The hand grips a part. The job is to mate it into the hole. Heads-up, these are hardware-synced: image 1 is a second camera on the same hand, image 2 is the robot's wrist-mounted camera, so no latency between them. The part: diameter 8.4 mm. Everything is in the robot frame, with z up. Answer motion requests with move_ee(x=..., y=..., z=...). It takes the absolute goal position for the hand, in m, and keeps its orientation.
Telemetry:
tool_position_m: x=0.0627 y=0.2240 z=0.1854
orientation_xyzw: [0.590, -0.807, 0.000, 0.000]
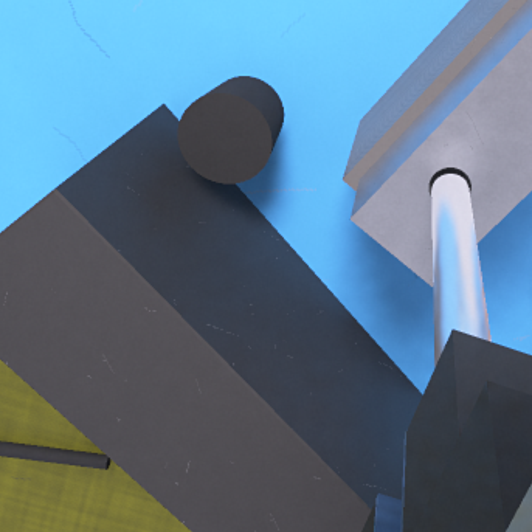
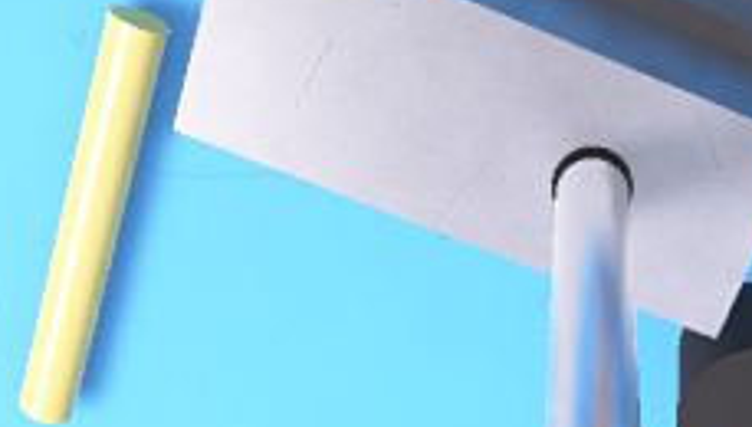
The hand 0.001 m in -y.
move_ee(x=0.0627, y=0.2230, z=0.1854)
